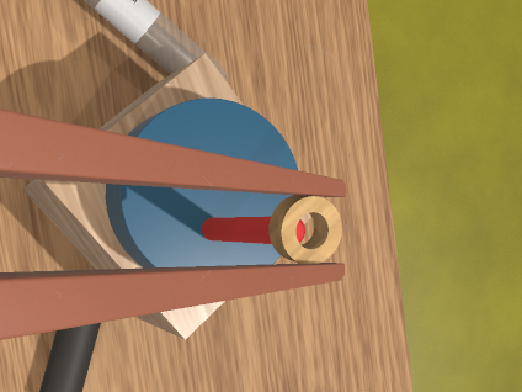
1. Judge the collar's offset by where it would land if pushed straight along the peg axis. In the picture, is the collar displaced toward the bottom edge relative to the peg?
No
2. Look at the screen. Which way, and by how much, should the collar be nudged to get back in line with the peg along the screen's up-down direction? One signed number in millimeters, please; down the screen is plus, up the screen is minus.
+1 mm
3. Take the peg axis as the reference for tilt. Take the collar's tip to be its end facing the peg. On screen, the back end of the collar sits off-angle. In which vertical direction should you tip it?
Up
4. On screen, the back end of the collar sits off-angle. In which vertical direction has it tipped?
Down
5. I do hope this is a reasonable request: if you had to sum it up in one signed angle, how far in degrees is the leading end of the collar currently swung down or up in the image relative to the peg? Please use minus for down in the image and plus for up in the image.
+6°
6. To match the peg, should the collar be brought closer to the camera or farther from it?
Farther
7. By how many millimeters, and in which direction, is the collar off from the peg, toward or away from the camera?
4 mm toward the camera
